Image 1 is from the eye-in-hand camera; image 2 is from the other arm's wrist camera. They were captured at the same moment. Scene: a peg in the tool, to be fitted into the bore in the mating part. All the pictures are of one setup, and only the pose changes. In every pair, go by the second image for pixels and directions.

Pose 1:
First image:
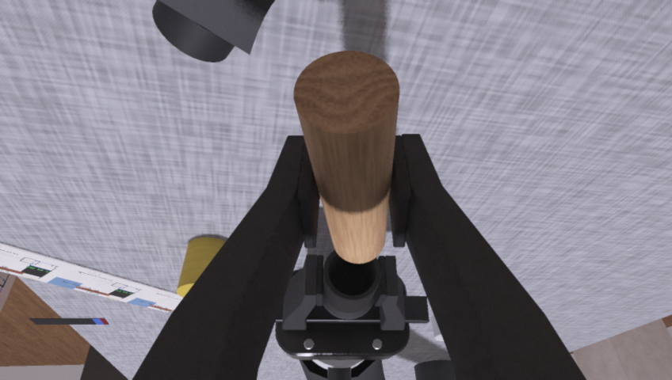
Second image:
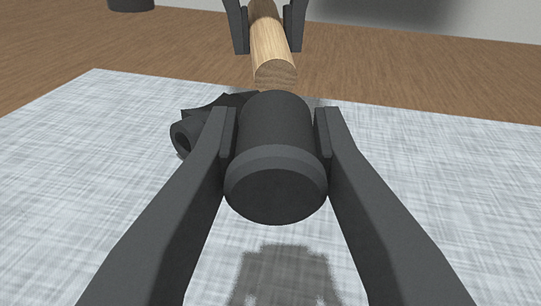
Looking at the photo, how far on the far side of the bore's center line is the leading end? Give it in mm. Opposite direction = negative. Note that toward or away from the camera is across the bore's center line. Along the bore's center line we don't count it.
+2.4
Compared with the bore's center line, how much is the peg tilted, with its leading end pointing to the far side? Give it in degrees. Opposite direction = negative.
+1

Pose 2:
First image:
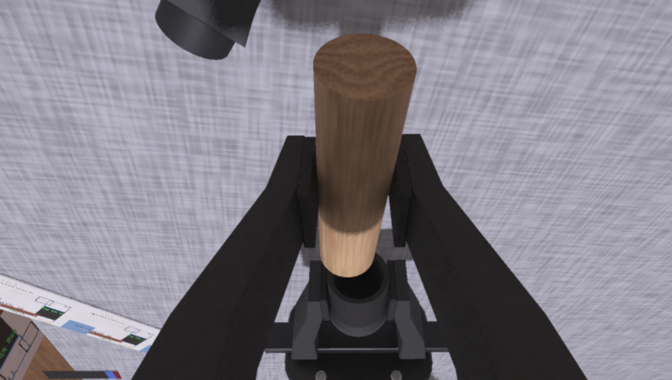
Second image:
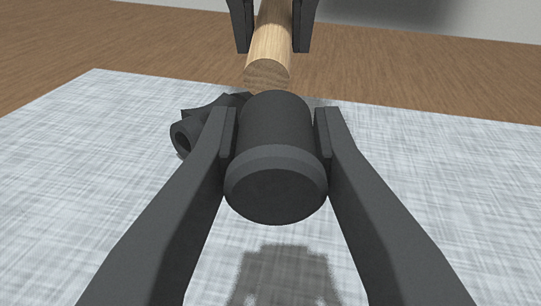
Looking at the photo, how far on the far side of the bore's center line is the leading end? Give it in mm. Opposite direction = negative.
-1.7
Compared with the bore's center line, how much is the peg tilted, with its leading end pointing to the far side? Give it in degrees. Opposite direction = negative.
+3

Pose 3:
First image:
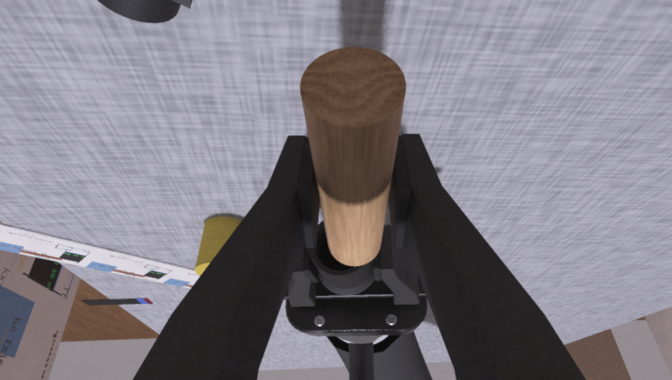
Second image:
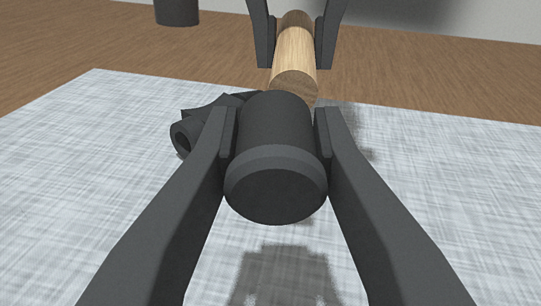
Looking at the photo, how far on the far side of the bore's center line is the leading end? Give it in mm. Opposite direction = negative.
-1.8
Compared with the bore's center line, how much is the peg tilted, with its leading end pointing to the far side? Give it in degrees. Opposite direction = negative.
-4

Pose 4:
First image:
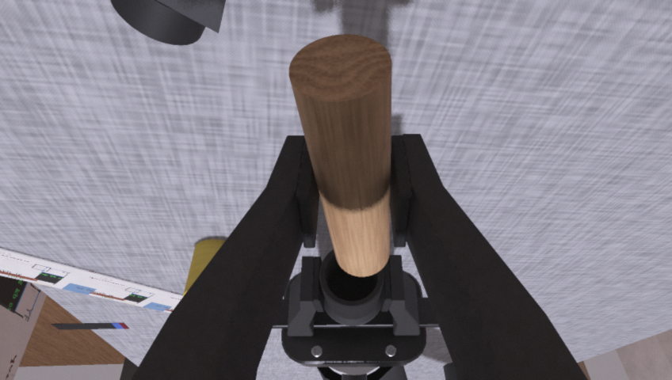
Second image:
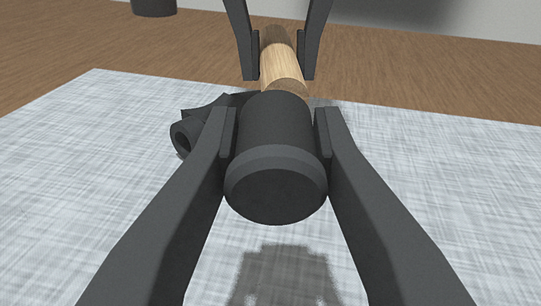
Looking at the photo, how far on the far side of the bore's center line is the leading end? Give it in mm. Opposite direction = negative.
+2.9
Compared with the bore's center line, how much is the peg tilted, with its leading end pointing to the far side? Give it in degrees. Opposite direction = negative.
-7
